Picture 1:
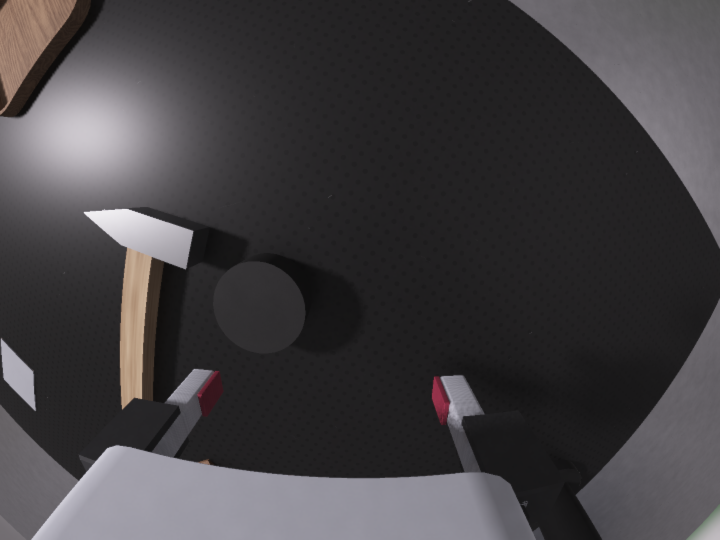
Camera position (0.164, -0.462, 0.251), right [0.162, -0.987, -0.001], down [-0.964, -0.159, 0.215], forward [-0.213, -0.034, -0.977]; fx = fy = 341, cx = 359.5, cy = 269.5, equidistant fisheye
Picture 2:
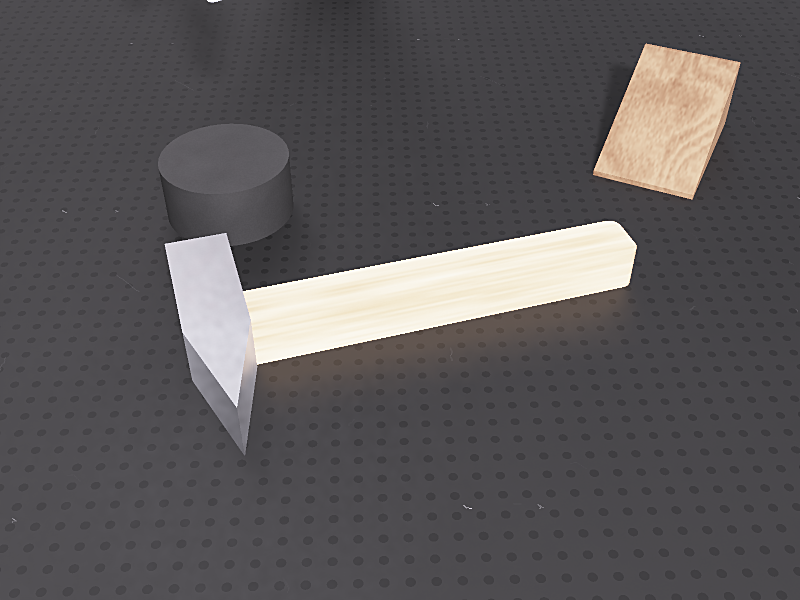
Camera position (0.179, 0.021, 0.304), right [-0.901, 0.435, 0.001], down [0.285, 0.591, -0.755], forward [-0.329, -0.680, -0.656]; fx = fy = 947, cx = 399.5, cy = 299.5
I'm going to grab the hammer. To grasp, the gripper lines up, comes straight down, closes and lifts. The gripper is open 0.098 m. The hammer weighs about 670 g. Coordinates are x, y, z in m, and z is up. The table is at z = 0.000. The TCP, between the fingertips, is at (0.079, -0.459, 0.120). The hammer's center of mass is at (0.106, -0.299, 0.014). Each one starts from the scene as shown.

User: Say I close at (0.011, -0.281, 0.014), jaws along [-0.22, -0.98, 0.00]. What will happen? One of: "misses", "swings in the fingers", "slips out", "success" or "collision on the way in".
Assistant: swings in the fingers

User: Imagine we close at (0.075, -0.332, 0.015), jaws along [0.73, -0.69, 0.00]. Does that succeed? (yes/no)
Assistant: no

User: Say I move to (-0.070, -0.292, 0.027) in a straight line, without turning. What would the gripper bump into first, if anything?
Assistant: Nothing

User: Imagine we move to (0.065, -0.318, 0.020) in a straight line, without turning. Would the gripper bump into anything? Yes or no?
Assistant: Yes
